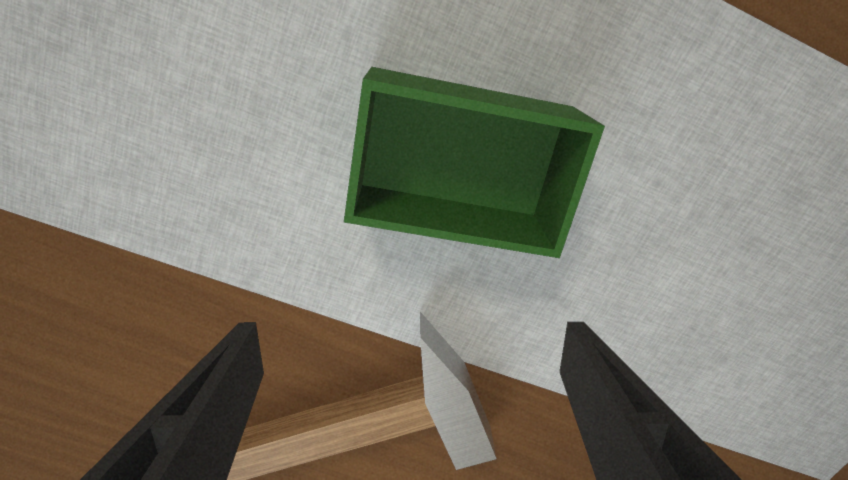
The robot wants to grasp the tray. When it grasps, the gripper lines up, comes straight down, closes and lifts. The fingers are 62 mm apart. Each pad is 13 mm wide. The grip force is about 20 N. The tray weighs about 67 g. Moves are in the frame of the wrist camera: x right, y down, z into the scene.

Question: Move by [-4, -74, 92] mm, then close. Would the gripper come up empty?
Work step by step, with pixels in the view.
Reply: Open fingertips: [327, 106] and [487, 107]
Their height above the table: 57 mm
Way in: clear.
Between the pads: nothing. They close 10 mm short of it.
Answer: Yes

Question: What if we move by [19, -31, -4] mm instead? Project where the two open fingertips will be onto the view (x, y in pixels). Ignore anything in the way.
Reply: [351, 195] and [663, 196]
